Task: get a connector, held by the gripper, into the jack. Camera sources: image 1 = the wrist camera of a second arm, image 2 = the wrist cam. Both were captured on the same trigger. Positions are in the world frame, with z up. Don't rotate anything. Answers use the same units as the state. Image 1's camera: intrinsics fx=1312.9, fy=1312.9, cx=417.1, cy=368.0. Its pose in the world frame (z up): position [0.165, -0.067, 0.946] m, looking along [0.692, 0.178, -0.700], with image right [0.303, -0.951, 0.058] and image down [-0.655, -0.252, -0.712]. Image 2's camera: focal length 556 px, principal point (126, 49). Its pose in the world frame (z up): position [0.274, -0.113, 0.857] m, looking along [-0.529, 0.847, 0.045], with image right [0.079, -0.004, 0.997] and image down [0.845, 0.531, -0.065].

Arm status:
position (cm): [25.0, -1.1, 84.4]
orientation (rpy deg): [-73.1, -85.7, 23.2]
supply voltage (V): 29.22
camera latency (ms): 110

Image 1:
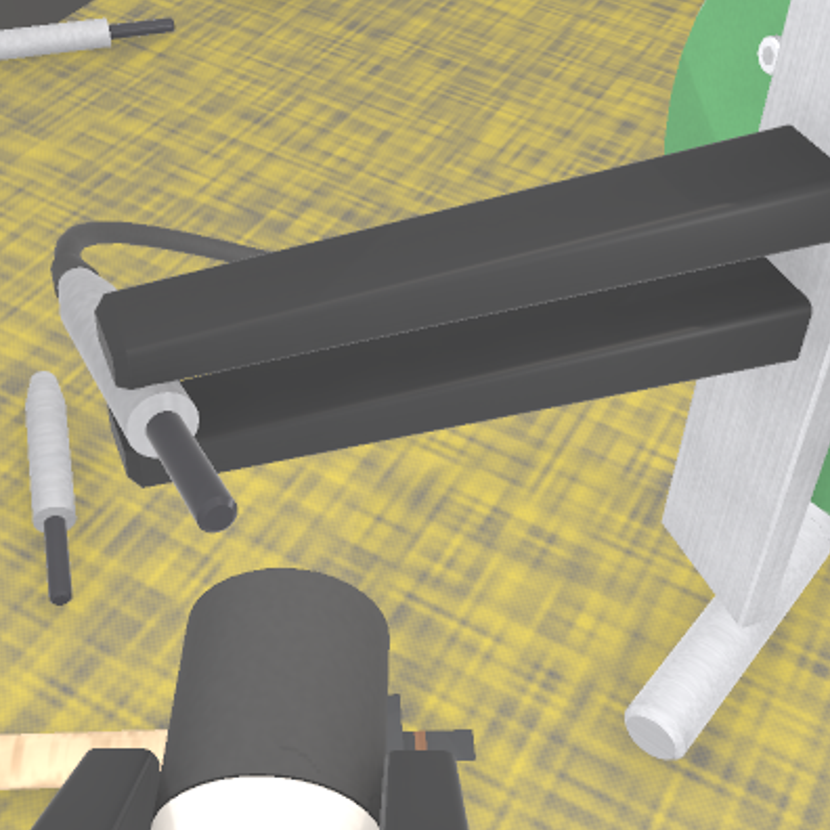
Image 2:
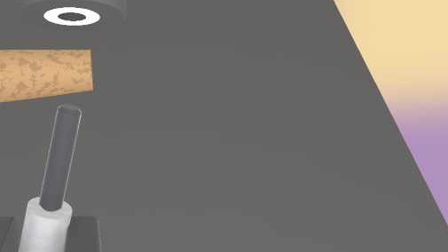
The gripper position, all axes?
[25.0, -1.1, 84.4]
